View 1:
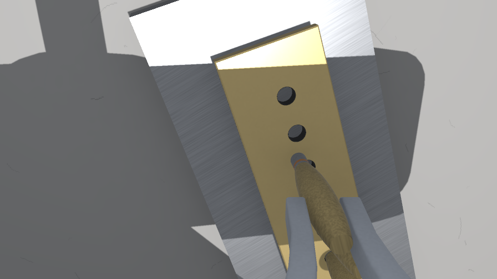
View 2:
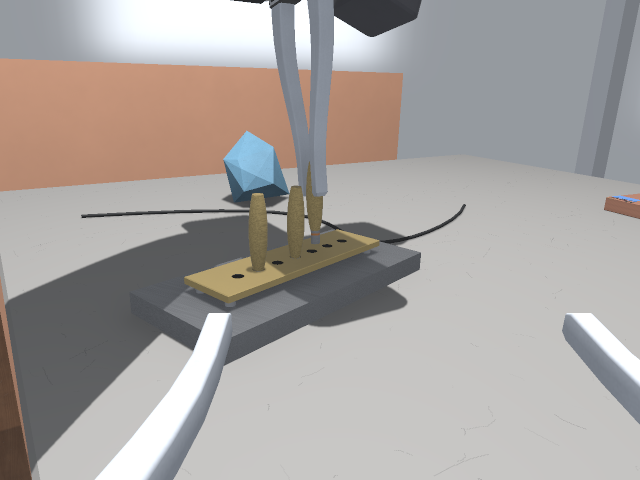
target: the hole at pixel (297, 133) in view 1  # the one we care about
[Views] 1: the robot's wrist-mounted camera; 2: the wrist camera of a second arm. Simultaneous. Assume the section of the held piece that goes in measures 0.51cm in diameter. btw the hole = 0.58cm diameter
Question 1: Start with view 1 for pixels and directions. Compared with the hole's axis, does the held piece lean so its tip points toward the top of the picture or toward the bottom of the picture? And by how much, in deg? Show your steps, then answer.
Tip at (298, 159)
30 mm back along its center line: (322, 207)
If it were straight, that would be at (331, 206)
The difference has a component of 0.2 px toward the bottom of the picture
At about 3.28 px/mm, that's 0.2 / 3.28 = 0.1 mm
Its back end leans asin(0.1 / 30) = 0° that way
Answer: 0°
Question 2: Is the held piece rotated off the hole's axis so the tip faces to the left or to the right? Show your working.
Tip at (298, 159)
30 mm back along its center line: (322, 207)
If it were straight, that would be at (331, 206)
The difference has a component of 8.7 px to the left
At about 3.62 px/mm, that's 8.7 / 3.62 = 2.4 mm
Its back end leans asin(2.4 / 30) = 5° that way, so its tip points to the right
Answer: right
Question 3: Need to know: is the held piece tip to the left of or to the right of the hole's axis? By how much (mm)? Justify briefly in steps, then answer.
Tip at (298, 159), hole at (297, 133)
Gap along the axis ≈ 2.7 mm
Pushed straight in, it lands at (295, 155)
Its miss has a component of 0.4 px to the left
Scale that way ≈ 2.94 px/mm
Offset = 0.4 / 2.94 = 0.1 mm
Answer: 0.1 mm left
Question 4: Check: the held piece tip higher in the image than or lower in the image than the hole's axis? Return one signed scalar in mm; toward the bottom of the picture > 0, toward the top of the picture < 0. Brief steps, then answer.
Tip at (298, 159), hole at (297, 133)
Gap along the axis ≈ 2.7 mm
Pushed straight in, it lands at (295, 155)
Its miss has a component of 22.5 px toward the bottom of the picture
Scale that way ≈ 2.8 px/mm
Offset = 22.5 / 2.8 = 8.0 mm
Answer: 8.0
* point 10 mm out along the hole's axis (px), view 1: (306, 145)
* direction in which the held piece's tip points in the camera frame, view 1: [-0.12, -0.39, 0.92]
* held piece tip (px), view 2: (315, 243)
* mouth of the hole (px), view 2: (327, 245)
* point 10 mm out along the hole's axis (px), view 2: (327, 229)
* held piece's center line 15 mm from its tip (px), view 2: (314, 217)
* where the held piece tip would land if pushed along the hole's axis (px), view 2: (315, 247)
